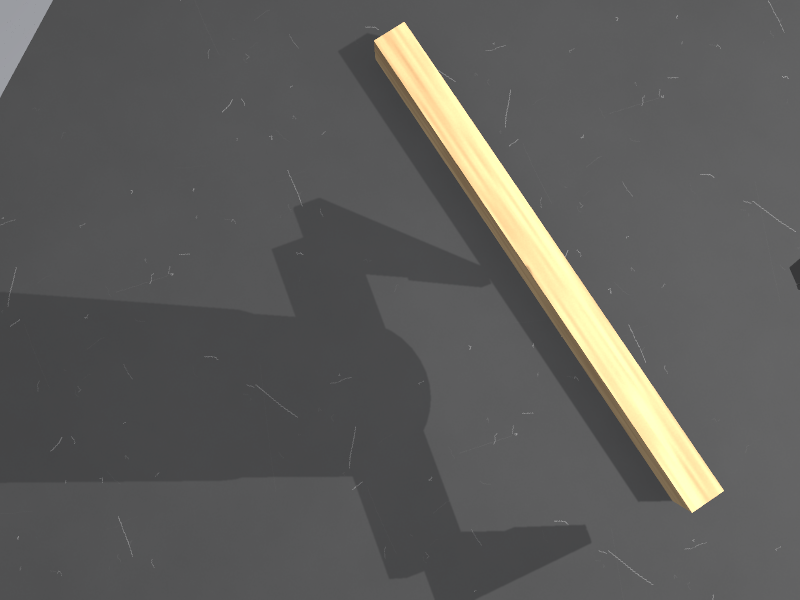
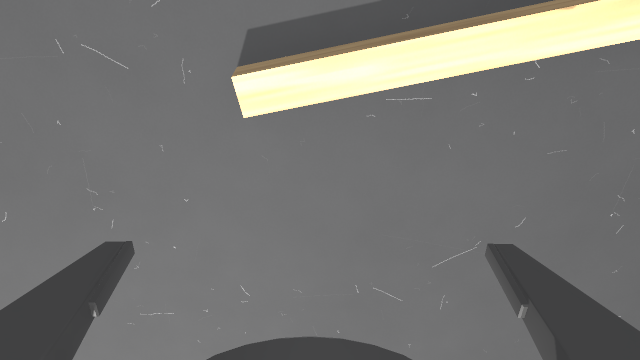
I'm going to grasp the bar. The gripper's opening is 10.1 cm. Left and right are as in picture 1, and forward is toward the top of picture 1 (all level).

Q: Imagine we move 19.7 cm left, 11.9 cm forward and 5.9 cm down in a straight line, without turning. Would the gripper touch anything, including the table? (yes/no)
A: no
